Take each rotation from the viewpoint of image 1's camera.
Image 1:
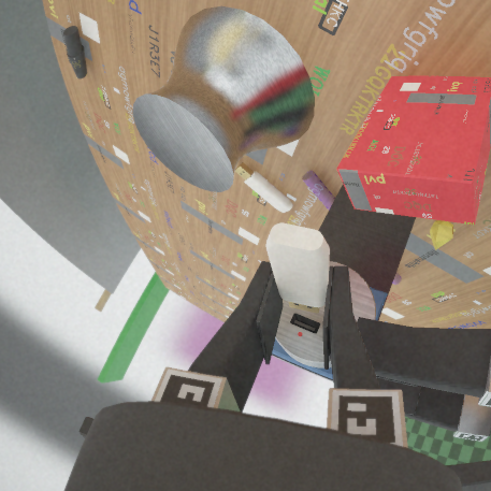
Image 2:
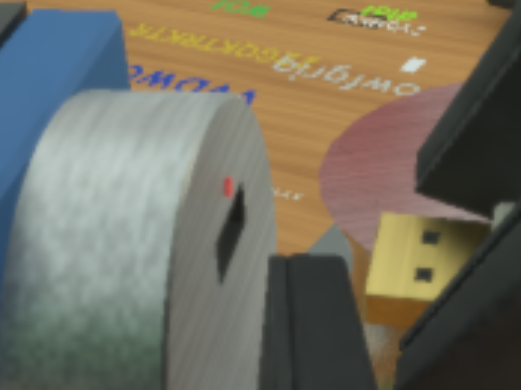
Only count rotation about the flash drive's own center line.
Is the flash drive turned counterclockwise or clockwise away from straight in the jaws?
Clockwise
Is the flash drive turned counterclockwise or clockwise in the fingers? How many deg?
Clockwise, 8°
